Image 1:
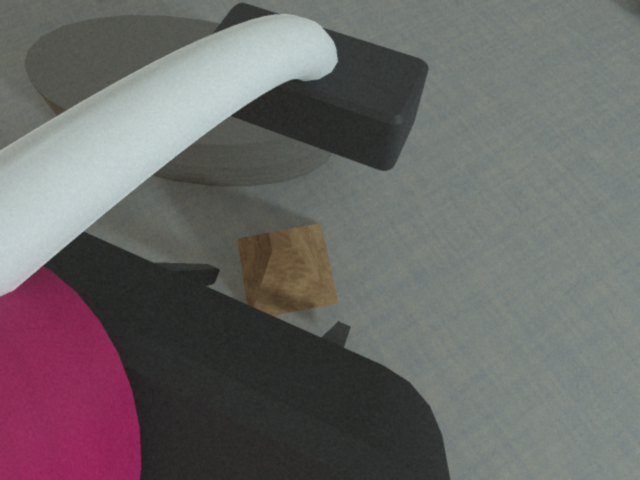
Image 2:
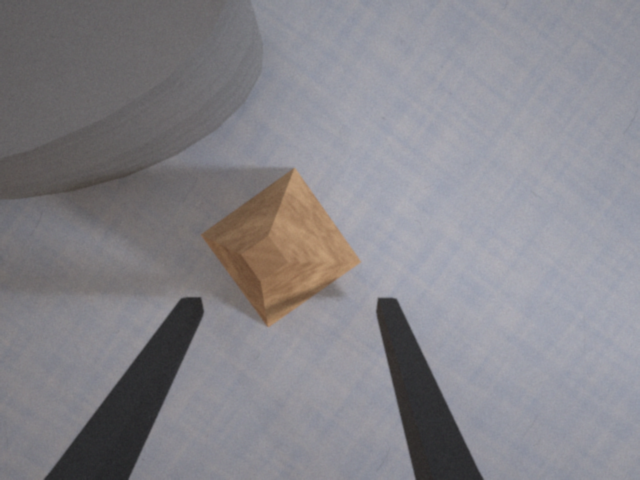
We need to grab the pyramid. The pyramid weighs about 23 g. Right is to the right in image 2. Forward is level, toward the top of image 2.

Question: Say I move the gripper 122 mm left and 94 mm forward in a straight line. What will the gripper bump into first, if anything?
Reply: The pyramid
